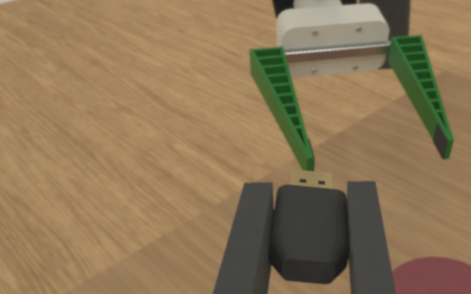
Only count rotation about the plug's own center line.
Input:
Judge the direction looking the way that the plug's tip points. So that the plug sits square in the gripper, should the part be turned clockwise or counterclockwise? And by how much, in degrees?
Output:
Counterclockwise, 8 deg

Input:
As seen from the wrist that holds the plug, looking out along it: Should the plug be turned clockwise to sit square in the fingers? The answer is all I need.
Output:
No
